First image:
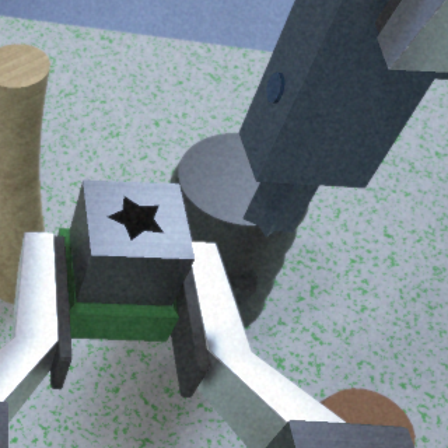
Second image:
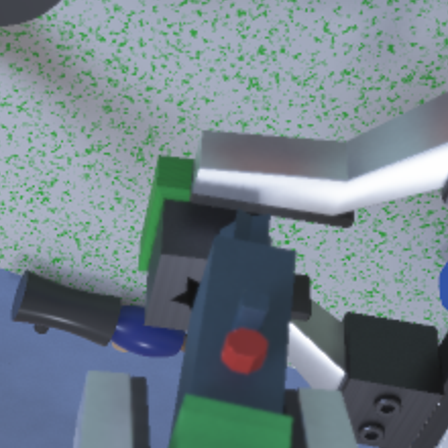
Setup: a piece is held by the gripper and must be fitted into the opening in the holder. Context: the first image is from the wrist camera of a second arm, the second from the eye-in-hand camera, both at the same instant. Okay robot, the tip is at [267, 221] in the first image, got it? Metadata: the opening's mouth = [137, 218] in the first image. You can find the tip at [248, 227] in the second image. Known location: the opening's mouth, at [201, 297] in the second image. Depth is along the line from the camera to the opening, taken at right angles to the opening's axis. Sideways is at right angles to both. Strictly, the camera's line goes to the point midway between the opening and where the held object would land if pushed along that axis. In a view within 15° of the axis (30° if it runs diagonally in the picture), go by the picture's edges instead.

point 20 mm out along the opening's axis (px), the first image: [171, 126]
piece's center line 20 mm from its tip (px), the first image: [322, 116]
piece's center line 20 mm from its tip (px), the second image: [236, 322]
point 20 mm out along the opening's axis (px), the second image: [199, 389]
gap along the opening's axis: 4.1 mm
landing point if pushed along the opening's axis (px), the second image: [248, 208]
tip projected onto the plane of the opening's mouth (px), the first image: [257, 237]
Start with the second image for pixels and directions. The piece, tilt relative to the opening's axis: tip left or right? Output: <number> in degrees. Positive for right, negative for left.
5
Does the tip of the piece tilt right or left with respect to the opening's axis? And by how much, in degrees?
5 degrees right
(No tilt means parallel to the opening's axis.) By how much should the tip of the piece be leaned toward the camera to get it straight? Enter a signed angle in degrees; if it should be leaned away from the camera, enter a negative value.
2°
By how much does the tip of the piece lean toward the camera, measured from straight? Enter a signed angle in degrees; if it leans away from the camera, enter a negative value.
-2°
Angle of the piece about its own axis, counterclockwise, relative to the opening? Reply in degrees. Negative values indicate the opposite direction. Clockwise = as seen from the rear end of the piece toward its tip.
-1
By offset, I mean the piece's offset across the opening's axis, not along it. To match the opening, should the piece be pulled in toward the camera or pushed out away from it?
Pushed out
